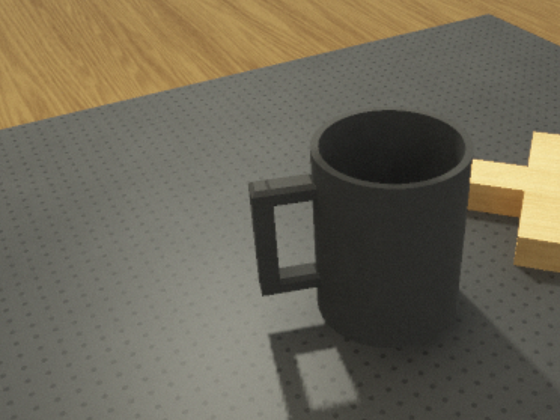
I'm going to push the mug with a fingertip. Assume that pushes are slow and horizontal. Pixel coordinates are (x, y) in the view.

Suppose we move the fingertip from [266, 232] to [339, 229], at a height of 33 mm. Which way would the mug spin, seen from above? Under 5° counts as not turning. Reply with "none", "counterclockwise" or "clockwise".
clockwise
